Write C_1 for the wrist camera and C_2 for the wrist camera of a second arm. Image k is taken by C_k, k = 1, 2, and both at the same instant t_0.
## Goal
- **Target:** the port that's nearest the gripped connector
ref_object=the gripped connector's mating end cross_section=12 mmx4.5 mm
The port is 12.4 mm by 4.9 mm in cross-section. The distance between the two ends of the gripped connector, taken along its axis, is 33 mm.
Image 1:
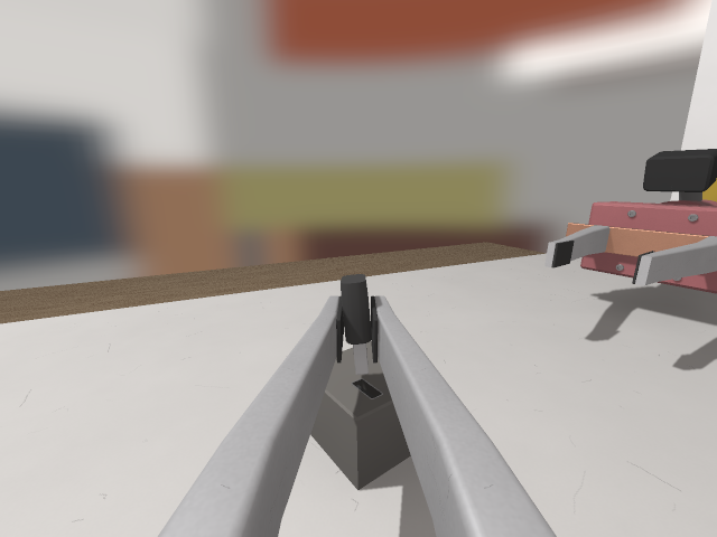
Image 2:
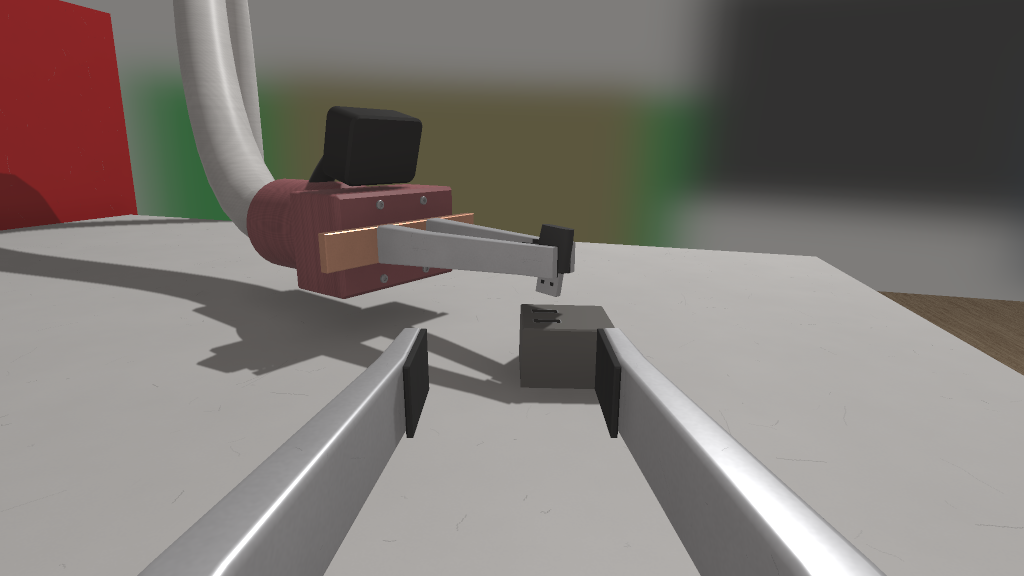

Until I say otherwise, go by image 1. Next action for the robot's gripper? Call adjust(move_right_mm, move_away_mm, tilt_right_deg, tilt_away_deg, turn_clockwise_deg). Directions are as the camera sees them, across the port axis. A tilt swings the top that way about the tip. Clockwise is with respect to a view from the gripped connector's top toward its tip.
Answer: adjust(1.6, -0.3, 5, -4, -36)

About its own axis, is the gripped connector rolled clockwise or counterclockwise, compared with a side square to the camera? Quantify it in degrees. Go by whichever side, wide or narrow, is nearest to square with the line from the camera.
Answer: clockwise, 1.9°
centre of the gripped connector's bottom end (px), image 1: (362, 366)
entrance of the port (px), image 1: (366, 388)
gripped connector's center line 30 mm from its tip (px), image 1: (354, 287)
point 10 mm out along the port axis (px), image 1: (366, 364)
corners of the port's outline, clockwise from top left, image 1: (351, 383), (361, 378), (382, 393), (371, 399)
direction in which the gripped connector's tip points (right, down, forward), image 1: [0.09, 0.98, 0.17]
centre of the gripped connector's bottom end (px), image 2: (547, 293)
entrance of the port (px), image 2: (544, 311)
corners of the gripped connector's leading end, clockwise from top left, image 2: (535, 291), (540, 290), (560, 296), (555, 297)
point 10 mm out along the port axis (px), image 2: (545, 291)
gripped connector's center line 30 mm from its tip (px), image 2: (557, 233)
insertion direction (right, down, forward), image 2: [-0.03, 0.97, 0.24]
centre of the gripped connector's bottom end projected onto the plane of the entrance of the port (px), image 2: (547, 310)
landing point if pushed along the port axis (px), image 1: (362, 388)
